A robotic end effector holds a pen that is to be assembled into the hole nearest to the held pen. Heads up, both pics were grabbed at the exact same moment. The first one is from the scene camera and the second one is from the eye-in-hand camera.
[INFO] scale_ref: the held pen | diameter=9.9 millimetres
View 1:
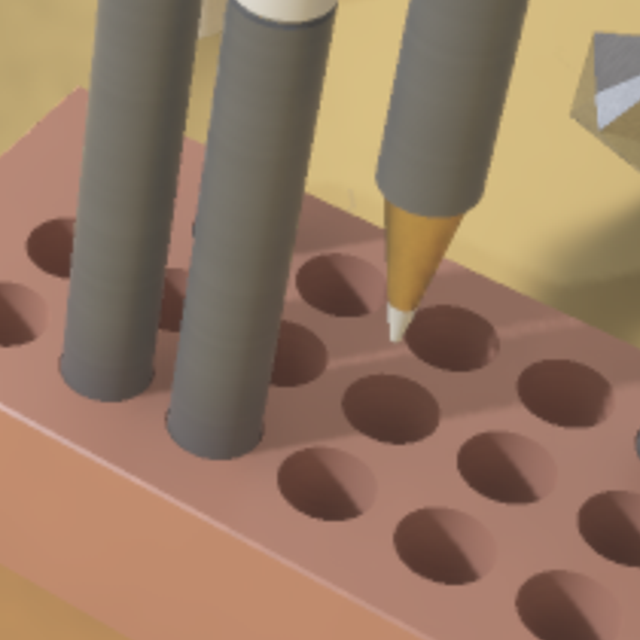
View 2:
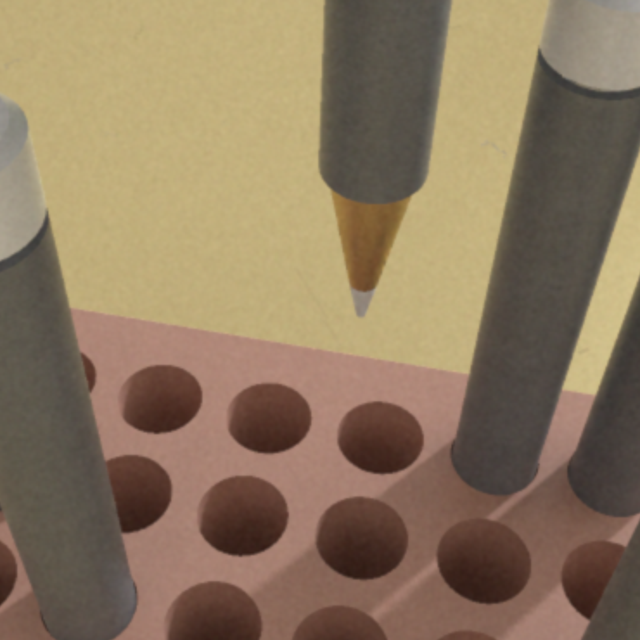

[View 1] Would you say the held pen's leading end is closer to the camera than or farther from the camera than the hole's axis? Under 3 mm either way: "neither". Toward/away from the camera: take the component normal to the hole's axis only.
neither
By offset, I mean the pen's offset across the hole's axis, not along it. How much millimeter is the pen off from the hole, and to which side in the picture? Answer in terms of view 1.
3.5 mm to the right
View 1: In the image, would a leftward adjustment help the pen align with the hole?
Yes
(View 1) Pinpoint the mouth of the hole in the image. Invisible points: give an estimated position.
(327, 483)
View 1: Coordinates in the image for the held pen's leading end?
(395, 338)
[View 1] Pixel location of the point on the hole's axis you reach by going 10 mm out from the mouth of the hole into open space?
(341, 417)
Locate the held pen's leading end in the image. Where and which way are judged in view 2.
(360, 314)
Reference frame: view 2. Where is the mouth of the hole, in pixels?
(380, 437)
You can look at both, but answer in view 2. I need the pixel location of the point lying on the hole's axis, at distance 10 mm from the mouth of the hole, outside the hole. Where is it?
(386, 387)
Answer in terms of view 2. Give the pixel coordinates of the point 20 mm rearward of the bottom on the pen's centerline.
(373, 170)
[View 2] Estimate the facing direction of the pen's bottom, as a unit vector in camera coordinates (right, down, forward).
[-0.01, 0.65, 0.76]
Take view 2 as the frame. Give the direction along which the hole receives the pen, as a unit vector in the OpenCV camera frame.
[-0.01, 0.64, 0.76]
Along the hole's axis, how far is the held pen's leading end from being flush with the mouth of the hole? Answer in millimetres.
23.0 mm
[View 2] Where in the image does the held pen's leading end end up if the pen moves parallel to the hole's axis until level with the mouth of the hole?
(350, 437)
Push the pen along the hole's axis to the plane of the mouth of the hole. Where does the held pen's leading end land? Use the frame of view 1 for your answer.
(360, 494)
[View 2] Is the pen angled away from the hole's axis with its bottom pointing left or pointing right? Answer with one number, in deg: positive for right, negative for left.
0
